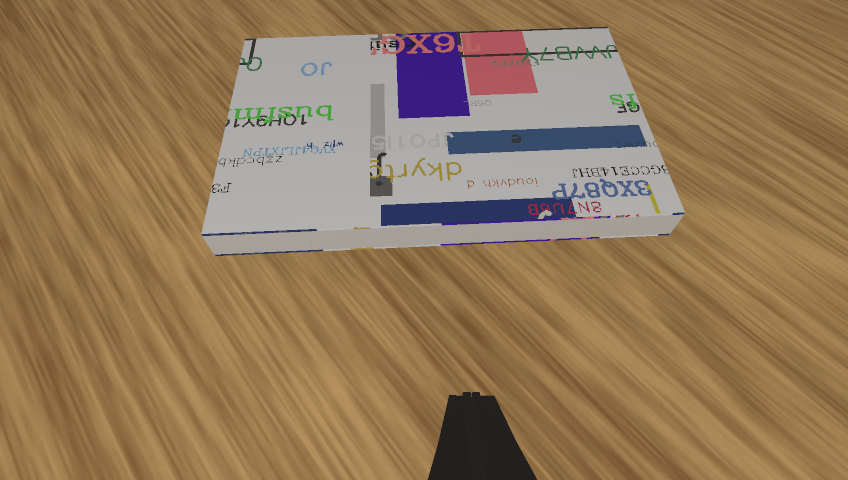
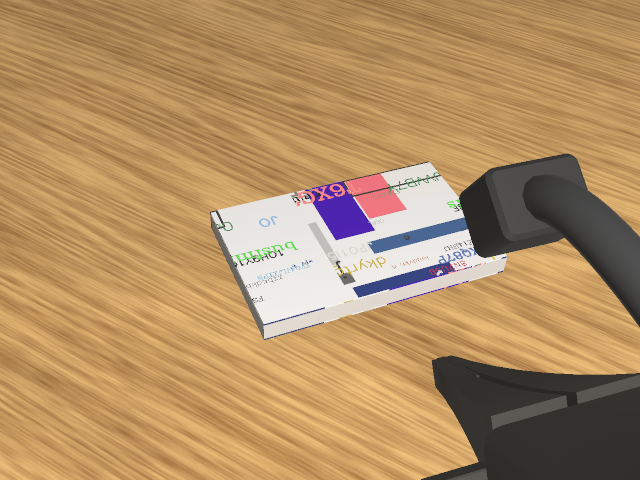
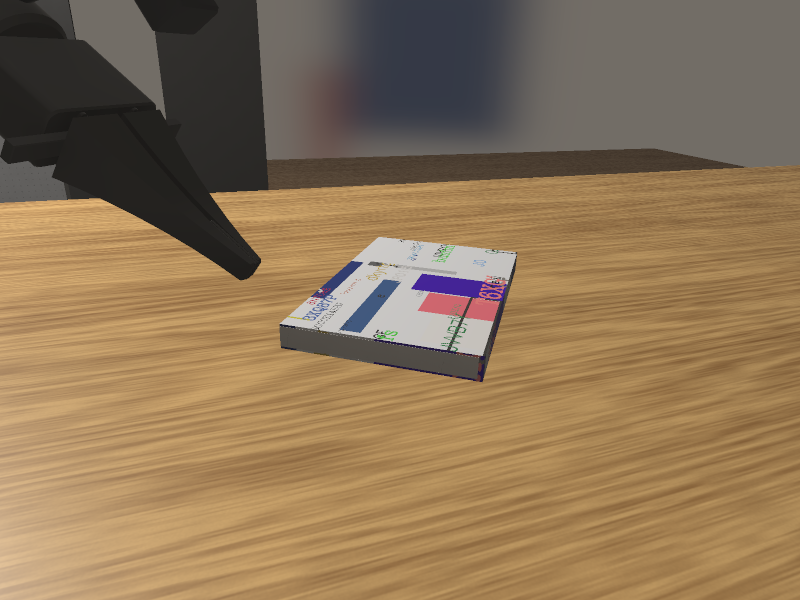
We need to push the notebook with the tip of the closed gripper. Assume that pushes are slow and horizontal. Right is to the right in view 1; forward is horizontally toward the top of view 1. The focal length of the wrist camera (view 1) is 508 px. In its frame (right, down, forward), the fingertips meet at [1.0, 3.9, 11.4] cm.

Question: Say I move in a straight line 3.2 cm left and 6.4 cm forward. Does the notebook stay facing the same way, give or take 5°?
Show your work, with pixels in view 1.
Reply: The push goes from [470, 413] to [349, 191].
In view 1, it goes mostly up.
The center of mass is at [435, 127].
The push's line passes left of the center of mass.
Pushing up, left of the center of mass, turns it clockwise.
Answer: No.
